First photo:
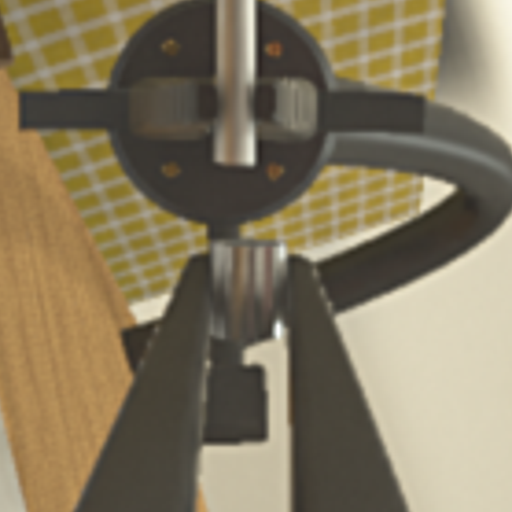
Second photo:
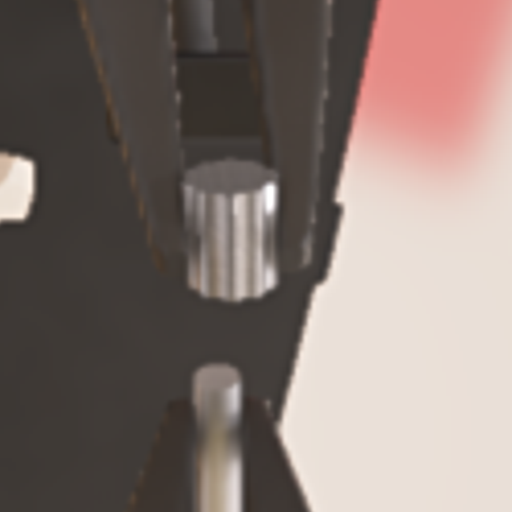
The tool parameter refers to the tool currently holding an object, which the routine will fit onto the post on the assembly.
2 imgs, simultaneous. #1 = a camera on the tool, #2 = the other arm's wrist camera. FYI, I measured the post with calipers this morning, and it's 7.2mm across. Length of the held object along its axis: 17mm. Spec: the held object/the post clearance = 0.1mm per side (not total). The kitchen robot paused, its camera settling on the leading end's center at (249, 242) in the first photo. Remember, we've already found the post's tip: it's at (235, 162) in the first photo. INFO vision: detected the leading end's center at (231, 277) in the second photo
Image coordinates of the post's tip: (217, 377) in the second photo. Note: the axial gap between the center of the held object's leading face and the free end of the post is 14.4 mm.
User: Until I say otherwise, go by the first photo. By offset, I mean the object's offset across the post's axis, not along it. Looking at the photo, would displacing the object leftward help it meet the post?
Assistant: Yes
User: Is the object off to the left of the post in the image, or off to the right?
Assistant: It's off to the right.
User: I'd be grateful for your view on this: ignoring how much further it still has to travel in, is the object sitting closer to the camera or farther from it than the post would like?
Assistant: closer
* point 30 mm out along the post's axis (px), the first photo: (233, 318)
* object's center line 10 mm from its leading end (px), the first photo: (248, 296)
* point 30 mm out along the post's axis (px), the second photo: (213, 202)
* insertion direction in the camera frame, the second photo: [0.08, 0.78, 0.62]
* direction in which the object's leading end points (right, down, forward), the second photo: [0.08, 0.78, 0.62]
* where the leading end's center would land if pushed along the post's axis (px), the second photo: (232, 355)
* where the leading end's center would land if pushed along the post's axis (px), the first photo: (250, 163)
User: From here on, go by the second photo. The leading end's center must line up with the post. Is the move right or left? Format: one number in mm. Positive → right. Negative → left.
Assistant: -2.5
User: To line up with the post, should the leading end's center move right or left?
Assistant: left
